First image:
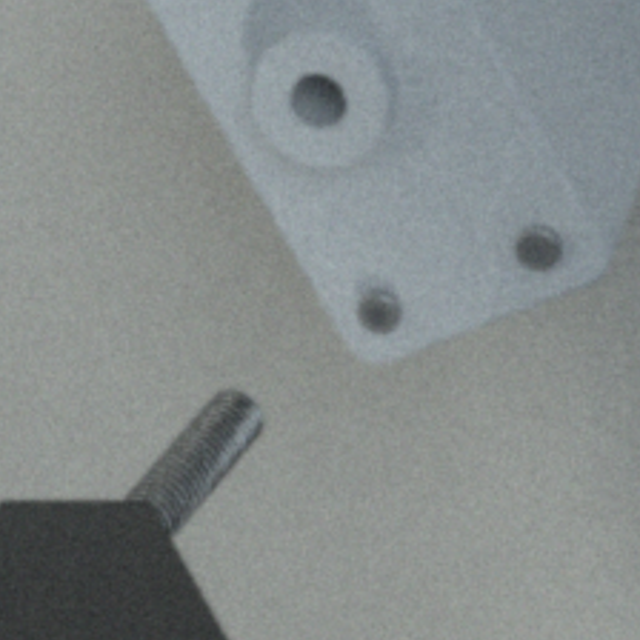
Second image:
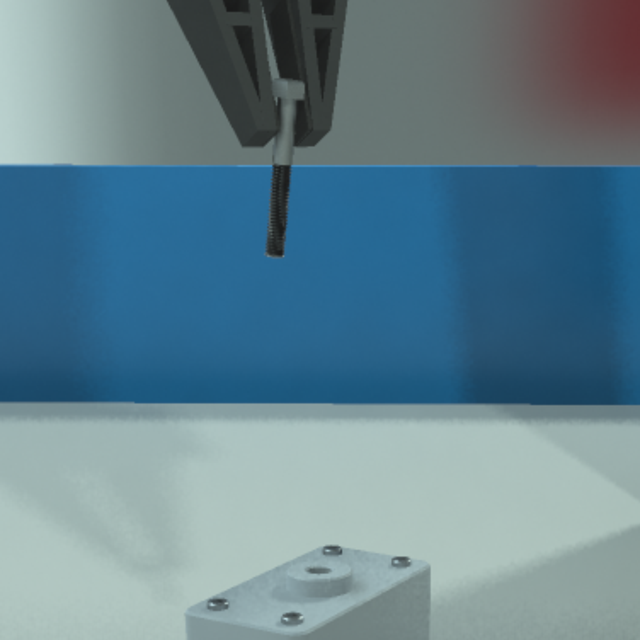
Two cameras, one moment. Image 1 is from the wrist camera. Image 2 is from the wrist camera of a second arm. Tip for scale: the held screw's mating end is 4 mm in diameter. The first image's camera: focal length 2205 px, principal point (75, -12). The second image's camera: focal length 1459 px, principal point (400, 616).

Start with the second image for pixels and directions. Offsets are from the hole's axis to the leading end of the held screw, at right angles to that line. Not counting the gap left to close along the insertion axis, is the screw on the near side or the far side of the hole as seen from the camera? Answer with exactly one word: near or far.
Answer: far

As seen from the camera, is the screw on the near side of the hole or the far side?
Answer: far

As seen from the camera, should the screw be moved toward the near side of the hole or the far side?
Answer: near

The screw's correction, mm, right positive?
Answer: 8 mm

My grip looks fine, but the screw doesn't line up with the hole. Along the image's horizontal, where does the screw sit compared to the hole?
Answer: To the left of it.

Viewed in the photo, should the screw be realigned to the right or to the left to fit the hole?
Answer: Right

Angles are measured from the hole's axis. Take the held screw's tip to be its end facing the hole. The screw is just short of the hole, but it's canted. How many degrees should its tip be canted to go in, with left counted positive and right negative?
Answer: -6°

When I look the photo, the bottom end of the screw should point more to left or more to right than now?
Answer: right

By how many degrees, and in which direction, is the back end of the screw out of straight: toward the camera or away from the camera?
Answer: 5°, toward the camera

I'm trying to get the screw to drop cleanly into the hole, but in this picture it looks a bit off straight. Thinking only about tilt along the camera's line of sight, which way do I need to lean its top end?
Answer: Away from the camera
